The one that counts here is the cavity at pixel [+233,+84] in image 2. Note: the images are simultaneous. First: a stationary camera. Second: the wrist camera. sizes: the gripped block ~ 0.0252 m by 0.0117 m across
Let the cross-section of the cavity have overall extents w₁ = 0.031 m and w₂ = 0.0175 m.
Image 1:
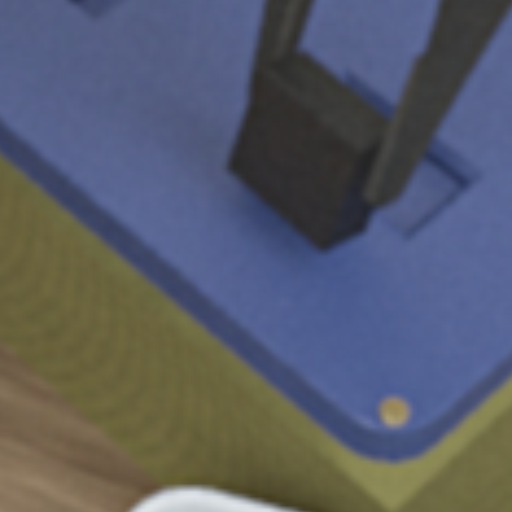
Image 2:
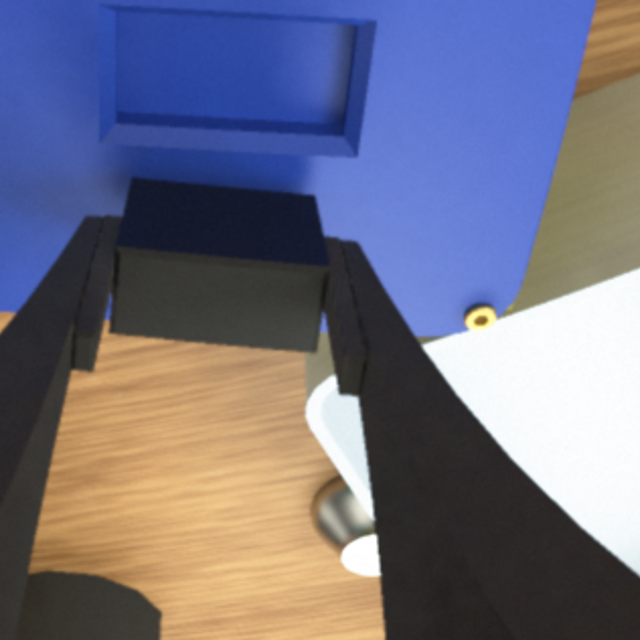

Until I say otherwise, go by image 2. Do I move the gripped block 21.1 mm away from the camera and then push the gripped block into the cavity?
No. That move goes the wrong way. Swing the gripped block's rear end 17.4° away from the camera, pivoting on its leading end. Roll it 2.7° counterclockwise, as seen from its rear end. Shift the gripped block 21.1 mm toward the camera. Then push it straight in.
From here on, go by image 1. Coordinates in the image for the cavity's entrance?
[375, 151]
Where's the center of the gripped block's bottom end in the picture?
[294, 203]
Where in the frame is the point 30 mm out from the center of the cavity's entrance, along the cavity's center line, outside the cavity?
[388, 44]
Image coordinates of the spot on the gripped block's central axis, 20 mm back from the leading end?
[324, 118]
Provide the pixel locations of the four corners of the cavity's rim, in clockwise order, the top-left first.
[281, 129], [345, 78], [470, 174], [406, 227]
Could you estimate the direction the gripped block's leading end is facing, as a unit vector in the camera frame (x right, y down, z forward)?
[-0.25, 0.82, 0.51]
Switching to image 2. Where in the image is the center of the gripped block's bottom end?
[219, 223]
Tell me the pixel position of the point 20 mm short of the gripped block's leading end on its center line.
[218, 286]
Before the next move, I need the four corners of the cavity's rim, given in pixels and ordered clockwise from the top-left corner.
[113, 19], [359, 32], [344, 145], [114, 132]
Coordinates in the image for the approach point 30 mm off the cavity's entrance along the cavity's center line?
[227, 235]
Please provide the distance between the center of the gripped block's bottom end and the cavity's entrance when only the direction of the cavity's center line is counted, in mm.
2.9 mm
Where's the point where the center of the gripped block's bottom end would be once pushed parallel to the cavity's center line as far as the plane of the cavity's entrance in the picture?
[220, 210]
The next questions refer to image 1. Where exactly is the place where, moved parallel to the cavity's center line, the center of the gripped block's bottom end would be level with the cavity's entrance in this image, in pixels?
[293, 213]
